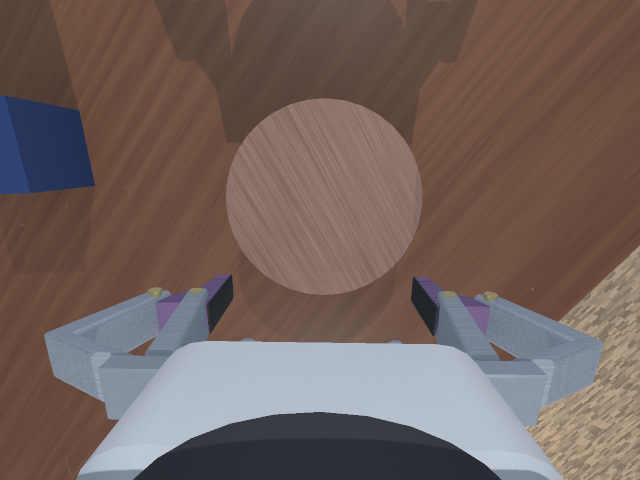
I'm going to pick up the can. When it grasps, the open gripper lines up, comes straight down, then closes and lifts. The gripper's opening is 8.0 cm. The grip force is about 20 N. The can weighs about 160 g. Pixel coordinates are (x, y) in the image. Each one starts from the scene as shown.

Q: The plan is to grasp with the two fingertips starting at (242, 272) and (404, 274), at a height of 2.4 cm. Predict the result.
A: It slips out as the fingers close.

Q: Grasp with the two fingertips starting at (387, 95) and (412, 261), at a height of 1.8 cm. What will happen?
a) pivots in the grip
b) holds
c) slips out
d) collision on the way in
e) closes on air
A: c
